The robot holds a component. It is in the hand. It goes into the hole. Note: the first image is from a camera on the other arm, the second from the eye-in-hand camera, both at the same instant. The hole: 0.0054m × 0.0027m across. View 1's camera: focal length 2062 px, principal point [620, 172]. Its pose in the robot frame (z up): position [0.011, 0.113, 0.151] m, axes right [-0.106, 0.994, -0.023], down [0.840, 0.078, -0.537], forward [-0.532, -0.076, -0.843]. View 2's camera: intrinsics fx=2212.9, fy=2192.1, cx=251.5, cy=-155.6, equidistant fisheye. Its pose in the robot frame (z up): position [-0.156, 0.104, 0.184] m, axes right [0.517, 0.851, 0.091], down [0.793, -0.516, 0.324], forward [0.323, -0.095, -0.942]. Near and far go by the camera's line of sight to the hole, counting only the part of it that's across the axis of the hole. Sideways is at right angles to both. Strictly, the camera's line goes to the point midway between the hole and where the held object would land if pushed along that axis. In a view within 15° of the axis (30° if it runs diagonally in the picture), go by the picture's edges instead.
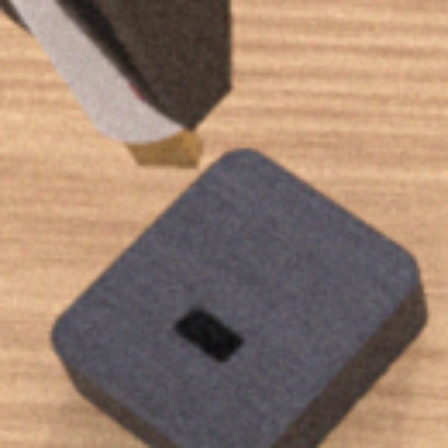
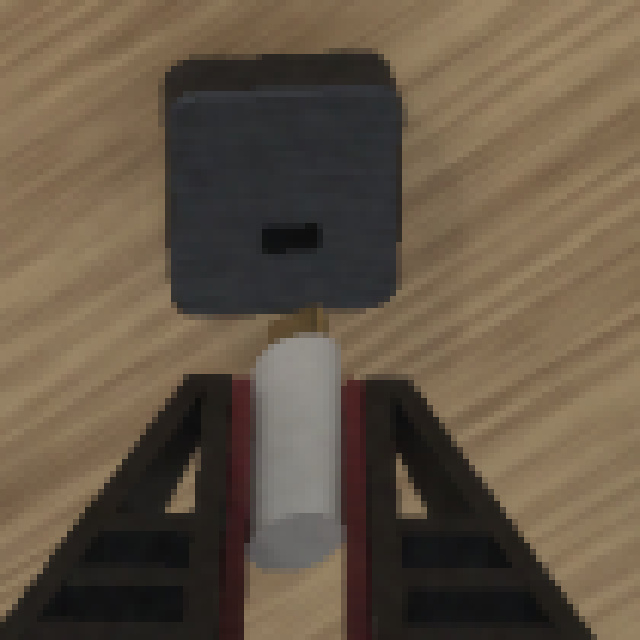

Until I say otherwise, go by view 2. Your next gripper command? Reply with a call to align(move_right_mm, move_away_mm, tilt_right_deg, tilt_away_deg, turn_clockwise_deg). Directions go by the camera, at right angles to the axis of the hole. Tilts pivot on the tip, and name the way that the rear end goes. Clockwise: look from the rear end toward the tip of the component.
align(0.9, 3.7, 7, -3, 29)

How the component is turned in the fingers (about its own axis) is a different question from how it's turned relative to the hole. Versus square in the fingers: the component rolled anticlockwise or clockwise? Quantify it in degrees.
Anticlockwise, 29 deg

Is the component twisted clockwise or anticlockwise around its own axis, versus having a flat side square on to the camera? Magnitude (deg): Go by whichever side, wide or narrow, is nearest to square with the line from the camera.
Unclear from this view: somewhere between 19 deg anticlockwise and 51 deg anticlockwise. A closer look or another angle would help.
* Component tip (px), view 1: [171, 155]
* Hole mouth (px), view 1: [208, 333]
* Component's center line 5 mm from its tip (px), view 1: [147, 116]
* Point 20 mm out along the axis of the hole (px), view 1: [154, 200]
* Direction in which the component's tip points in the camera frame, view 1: [0.16, 0.54, 0.83]
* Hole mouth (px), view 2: [291, 240]
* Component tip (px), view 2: [298, 322]
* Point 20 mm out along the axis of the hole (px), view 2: [316, 355]
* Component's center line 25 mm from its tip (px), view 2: [296, 518]
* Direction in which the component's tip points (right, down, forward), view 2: [0.02, -0.40, 0.92]
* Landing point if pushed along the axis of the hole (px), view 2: [274, 208]
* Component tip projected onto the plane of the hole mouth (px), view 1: [223, 292]

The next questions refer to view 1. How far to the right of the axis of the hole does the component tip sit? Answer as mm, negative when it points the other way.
2.3

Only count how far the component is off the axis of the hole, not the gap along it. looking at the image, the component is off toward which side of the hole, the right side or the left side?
the right side
